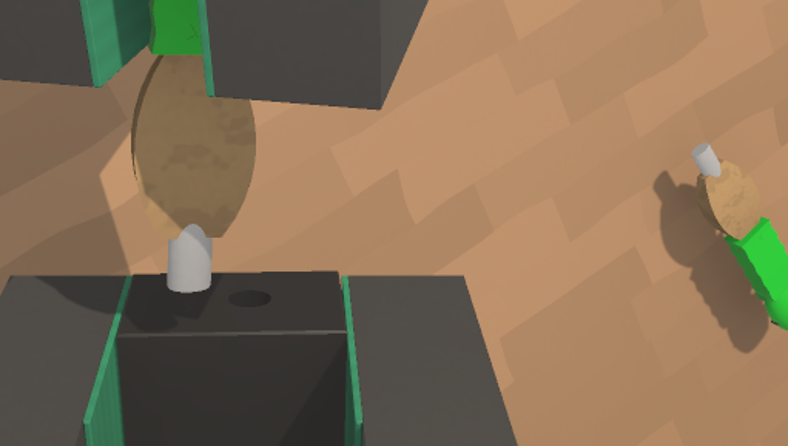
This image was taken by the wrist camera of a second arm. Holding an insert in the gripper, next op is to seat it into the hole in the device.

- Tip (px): (188, 286)
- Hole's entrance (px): (249, 298)
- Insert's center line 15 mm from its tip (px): (193, 116)
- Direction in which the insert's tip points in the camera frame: [-0.05, 0.97, 0.23]
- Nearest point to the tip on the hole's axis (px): (248, 239)
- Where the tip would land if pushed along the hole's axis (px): (191, 349)

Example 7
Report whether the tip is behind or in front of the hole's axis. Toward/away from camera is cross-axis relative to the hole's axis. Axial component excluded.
In front

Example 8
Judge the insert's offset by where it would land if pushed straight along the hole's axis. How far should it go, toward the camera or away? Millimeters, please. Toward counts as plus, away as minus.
-7.6 mm

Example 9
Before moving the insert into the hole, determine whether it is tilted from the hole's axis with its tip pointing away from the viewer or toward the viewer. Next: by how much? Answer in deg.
7° toward

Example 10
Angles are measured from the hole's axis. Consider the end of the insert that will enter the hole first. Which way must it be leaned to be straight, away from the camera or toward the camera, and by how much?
Away from the camera, 7°

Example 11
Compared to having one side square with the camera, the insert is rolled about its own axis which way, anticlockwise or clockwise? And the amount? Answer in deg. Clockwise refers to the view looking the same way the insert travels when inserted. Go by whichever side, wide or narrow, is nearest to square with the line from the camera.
9° anticlockwise

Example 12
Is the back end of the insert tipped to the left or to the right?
right

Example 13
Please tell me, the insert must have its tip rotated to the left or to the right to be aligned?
To the right.

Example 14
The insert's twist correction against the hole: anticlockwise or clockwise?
The twist correction is clockwise.

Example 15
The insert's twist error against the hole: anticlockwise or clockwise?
The twist error is anticlockwise.
